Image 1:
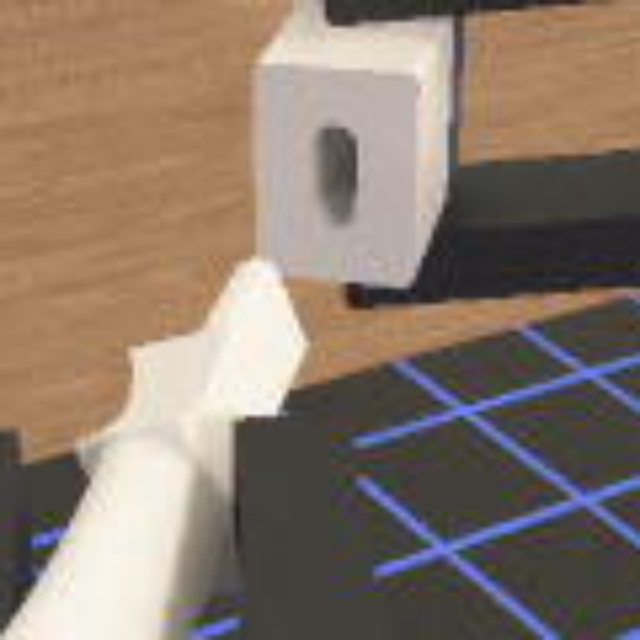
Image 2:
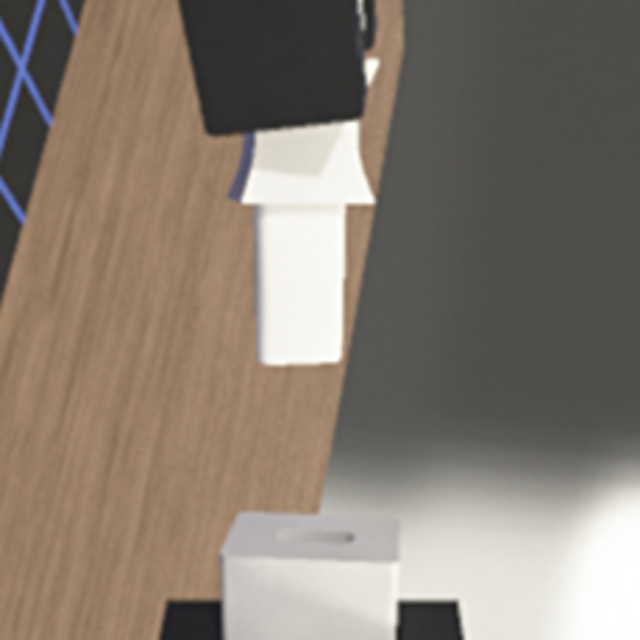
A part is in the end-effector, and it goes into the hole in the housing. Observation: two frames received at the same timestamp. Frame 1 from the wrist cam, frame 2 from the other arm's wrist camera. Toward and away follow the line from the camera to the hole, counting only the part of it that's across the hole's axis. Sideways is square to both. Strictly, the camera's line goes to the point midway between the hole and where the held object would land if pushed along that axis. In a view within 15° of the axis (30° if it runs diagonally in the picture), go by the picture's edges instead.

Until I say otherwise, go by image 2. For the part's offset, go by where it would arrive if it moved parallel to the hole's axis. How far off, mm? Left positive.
2.3 mm

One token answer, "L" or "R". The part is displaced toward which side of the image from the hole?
L

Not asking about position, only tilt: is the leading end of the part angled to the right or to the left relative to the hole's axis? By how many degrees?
0°

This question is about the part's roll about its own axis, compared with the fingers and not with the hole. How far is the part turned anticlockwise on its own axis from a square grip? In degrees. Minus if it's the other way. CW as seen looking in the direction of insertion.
21

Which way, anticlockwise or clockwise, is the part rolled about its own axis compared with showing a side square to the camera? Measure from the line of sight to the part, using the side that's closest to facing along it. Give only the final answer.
Anticlockwise

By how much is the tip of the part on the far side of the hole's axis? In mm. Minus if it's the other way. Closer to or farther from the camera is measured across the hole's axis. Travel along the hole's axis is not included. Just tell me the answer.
0.8

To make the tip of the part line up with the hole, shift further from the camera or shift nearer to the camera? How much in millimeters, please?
0.8 mm nearer

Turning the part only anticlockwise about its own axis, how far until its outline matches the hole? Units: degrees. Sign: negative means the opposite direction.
-21
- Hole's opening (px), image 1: (334, 178)
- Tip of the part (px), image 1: (271, 309)
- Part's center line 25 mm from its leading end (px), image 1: (200, 445)
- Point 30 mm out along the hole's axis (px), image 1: (267, 309)
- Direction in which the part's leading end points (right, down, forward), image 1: [0.30, -0.53, 0.79]
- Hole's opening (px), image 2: (314, 536)
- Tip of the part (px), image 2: (298, 360)
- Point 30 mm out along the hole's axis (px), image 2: (316, 330)
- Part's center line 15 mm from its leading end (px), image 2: (299, 244)
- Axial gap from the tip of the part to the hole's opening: 25.9 mm
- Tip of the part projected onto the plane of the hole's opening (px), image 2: (298, 534)
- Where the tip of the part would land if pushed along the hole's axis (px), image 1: (329, 197)
